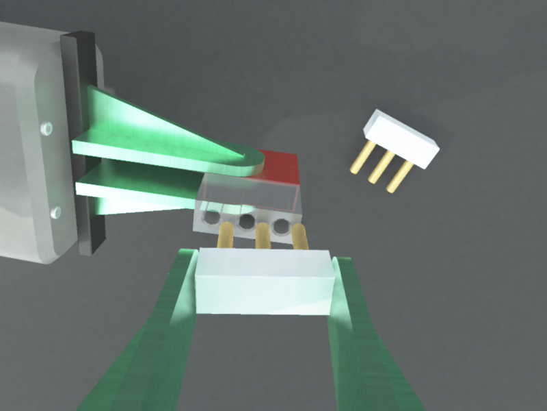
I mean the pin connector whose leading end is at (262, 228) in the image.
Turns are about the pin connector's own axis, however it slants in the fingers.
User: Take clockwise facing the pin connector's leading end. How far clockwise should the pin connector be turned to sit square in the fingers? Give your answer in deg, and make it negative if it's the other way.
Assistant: 0
